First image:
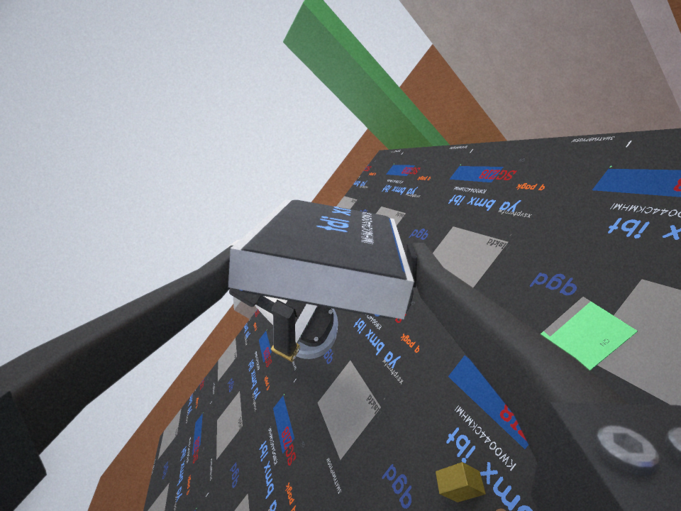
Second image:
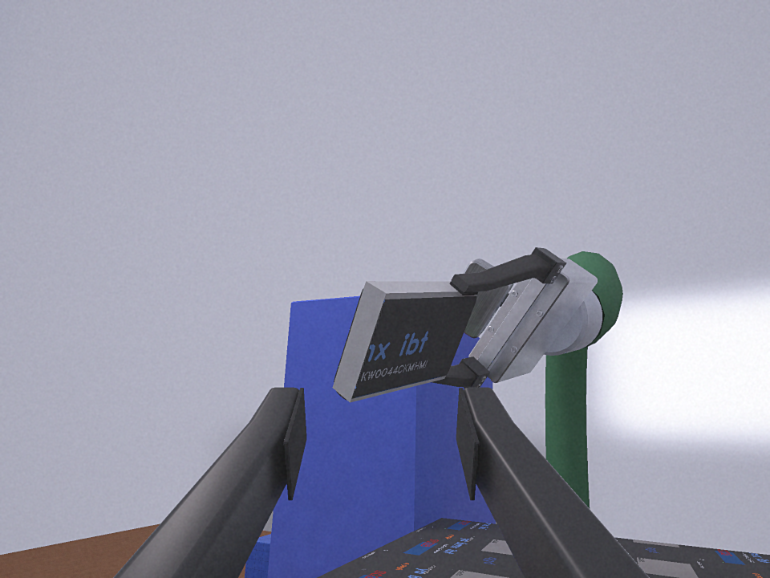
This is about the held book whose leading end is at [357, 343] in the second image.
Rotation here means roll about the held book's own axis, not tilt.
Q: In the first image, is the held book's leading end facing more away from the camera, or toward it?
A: Away

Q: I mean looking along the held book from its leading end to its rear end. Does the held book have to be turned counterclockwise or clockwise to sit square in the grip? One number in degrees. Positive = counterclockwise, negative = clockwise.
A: -12

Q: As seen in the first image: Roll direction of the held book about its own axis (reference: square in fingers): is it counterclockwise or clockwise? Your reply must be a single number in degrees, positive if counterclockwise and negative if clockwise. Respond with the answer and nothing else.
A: -12

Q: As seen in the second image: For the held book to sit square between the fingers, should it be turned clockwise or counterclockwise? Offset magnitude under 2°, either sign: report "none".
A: Clockwise
